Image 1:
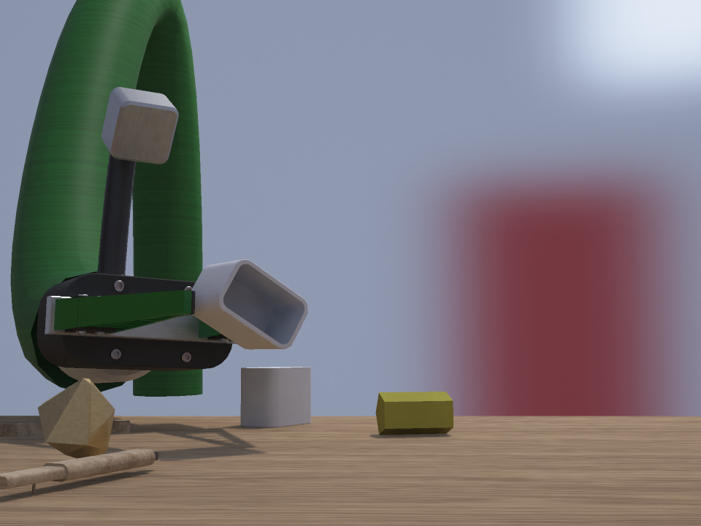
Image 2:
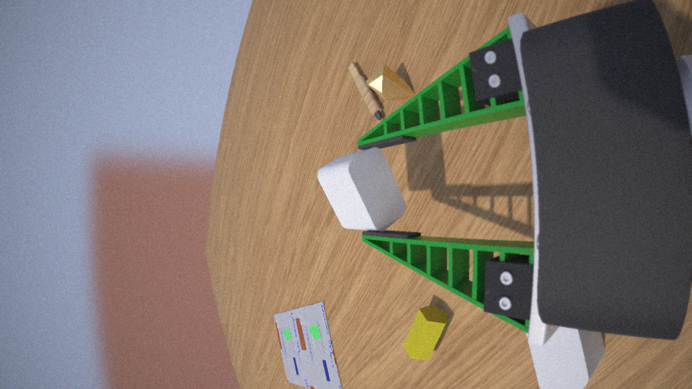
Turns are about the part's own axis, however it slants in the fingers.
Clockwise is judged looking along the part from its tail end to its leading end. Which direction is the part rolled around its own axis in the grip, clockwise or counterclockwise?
counterclockwise
